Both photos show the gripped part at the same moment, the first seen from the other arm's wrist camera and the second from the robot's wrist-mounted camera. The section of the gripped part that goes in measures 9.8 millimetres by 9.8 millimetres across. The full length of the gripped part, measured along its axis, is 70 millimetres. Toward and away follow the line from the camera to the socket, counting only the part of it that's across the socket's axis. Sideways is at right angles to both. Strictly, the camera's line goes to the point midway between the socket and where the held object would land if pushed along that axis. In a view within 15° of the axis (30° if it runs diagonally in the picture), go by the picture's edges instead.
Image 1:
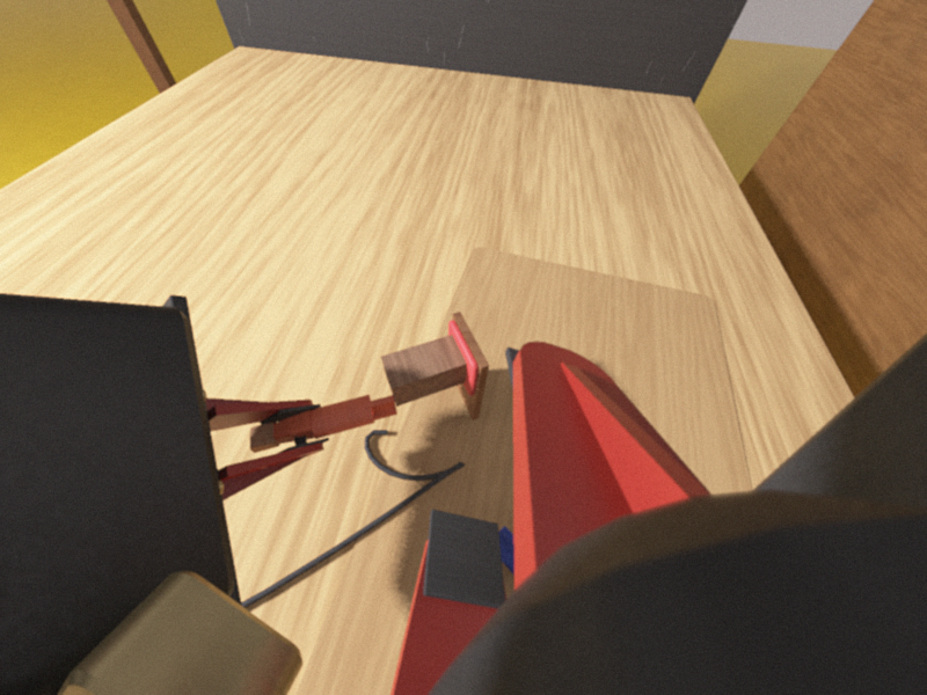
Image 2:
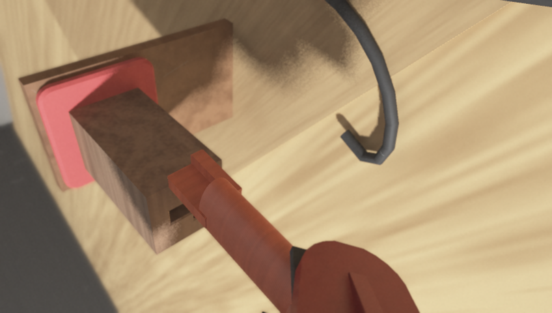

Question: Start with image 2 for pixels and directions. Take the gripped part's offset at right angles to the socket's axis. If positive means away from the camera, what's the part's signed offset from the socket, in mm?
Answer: -12.0 mm

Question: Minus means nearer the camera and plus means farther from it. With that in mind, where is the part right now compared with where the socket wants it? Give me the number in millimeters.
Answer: -12.0 mm

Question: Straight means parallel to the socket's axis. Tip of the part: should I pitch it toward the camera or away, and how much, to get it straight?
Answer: Away, 4.2°

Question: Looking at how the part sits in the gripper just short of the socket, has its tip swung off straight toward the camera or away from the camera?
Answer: Its tip has swung 4.2° toward the camera.

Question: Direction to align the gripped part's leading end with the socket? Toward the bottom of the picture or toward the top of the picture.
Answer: Down

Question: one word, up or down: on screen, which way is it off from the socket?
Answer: up

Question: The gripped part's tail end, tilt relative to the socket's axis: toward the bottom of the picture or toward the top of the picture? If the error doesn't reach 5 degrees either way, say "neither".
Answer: neither

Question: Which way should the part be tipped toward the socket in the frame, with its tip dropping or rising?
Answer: dropping

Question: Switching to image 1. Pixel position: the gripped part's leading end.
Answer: (394, 402)

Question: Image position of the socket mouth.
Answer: (388, 382)

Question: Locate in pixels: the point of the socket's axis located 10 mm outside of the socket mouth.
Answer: (370, 388)

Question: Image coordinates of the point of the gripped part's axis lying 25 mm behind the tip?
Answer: (346, 415)

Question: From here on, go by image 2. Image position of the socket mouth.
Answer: (189, 208)

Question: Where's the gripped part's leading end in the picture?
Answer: (185, 171)

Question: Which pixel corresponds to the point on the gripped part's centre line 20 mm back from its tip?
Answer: (237, 227)

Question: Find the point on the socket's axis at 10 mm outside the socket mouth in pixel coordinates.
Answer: (212, 231)

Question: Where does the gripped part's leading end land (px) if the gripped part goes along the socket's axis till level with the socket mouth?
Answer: (184, 170)

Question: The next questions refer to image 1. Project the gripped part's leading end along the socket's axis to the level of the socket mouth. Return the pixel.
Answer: (395, 401)

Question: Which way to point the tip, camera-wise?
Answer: Away from the camera.

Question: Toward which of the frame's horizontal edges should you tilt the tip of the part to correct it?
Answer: Toward the top edge
